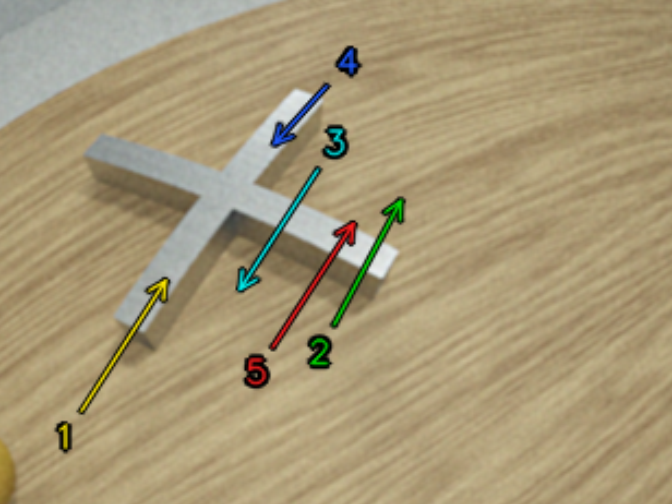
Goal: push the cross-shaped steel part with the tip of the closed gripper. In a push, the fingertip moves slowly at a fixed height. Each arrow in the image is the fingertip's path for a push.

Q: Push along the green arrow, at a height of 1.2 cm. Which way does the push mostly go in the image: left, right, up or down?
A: up

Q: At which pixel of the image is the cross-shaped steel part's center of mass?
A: [229, 204]

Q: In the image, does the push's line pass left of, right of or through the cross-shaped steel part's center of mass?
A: Right of it

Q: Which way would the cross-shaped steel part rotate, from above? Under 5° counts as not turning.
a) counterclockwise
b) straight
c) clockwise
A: a
